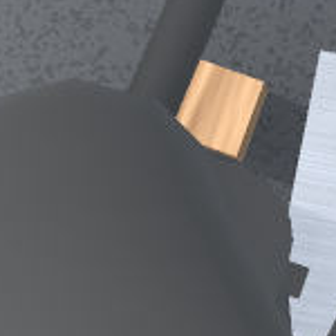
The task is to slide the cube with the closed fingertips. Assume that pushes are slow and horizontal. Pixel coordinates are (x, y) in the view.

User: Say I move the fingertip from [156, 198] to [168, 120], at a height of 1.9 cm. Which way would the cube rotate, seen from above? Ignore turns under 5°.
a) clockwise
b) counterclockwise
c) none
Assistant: a
